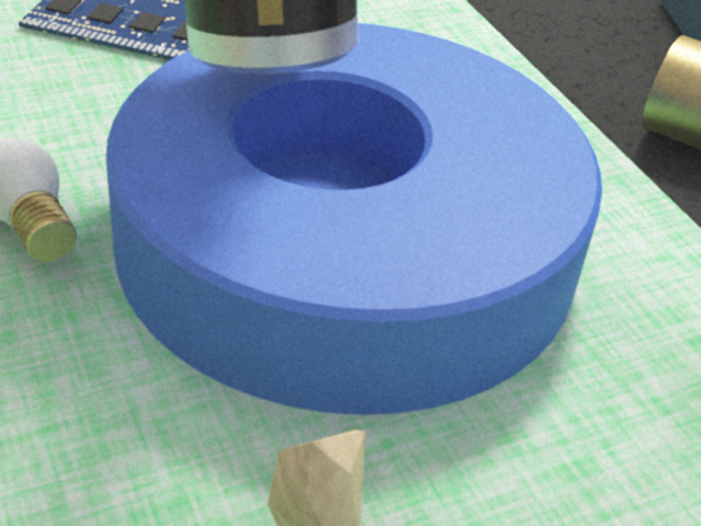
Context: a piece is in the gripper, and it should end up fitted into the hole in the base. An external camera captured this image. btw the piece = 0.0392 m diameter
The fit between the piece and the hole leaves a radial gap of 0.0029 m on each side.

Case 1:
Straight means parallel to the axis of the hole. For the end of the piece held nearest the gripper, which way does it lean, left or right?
left
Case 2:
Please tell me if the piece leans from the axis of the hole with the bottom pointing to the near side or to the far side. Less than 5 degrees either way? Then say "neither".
Near side
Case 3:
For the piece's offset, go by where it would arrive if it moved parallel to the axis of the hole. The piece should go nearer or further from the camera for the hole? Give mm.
Nearer, 12 mm.
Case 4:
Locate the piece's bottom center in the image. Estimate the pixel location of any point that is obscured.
x=274, y=51
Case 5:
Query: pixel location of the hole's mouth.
x=330, y=126
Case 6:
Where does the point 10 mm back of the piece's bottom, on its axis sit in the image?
x=271, y=8
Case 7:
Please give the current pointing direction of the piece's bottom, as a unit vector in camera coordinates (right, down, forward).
[0.04, 0.90, 0.44]
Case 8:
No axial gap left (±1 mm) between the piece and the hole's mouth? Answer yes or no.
No
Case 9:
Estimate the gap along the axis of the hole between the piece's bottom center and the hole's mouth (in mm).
12
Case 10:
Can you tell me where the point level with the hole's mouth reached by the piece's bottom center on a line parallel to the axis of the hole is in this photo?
x=273, y=94
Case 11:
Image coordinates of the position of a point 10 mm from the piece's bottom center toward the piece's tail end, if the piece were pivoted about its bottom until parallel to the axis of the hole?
x=276, y=13
